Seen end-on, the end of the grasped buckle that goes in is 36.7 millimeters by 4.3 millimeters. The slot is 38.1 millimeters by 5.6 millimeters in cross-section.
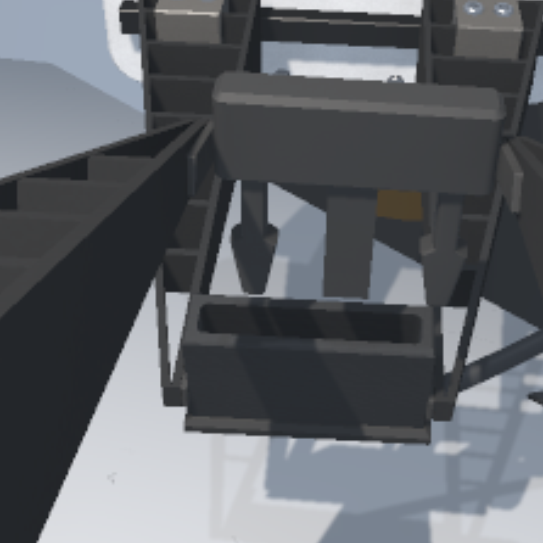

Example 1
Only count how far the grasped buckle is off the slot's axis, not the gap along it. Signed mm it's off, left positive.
-5.7 mm
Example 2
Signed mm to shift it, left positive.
5.7 mm
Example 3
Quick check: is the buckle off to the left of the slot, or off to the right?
It's off to the right.
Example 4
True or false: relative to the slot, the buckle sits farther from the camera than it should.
False
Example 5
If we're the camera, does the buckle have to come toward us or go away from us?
away from us
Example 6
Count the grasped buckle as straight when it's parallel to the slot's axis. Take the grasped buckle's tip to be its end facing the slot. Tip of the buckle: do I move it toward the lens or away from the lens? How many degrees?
Away from the lens, 9°
